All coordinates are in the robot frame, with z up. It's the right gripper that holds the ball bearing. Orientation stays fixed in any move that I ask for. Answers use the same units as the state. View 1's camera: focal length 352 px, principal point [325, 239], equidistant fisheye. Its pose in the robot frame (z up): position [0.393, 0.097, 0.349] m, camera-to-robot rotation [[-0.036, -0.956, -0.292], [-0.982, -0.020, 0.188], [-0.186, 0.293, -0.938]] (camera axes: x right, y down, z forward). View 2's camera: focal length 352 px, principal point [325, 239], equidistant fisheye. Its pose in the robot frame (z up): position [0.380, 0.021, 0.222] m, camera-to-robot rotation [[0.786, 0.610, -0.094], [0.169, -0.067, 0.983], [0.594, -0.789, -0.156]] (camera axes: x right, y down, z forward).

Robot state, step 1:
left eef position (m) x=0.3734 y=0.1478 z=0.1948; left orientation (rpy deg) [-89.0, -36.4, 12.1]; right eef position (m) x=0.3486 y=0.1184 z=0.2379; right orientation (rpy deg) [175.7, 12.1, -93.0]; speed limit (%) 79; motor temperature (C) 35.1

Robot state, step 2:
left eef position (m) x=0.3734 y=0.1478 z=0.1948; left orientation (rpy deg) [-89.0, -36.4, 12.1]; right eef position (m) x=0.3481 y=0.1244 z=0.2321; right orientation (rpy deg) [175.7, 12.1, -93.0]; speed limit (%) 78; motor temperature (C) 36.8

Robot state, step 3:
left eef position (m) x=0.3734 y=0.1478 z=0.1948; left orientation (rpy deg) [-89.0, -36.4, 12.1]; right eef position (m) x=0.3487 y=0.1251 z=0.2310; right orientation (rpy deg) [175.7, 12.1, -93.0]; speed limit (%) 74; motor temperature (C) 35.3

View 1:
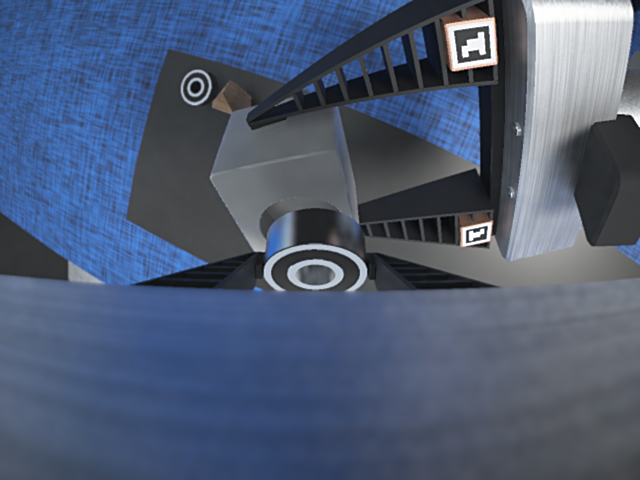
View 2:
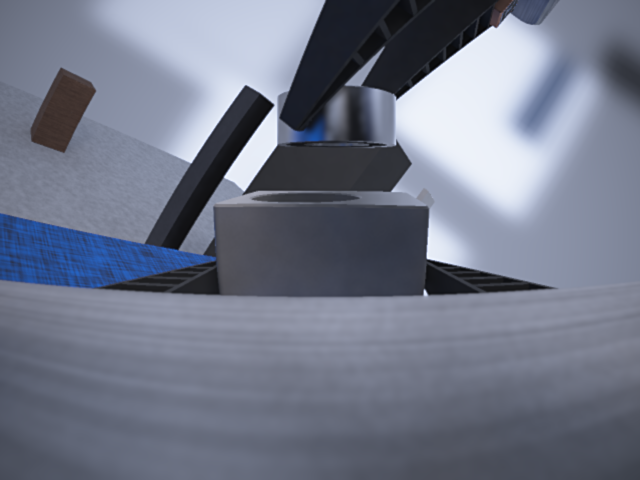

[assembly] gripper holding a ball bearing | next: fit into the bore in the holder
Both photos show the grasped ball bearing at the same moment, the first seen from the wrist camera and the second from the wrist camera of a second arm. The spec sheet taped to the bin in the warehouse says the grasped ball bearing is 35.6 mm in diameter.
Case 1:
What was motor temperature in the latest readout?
35.3 C
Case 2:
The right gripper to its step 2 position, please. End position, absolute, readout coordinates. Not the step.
x=0.3481 y=0.1244 z=0.2321
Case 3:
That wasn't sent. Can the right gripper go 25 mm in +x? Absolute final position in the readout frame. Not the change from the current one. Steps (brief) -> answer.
Now at x=0.3487 y=0.1251 z=0.2310
Move by x=0.0250 y=0.0000 z=0.0000
x: 0.3487 + 0.0250 = 0.3737
y: 0.1251 + 0.0000 = 0.1251
z: 0.2310 + 0.0000 = 0.2310
So: x=0.3737 y=0.1251 z=0.2310
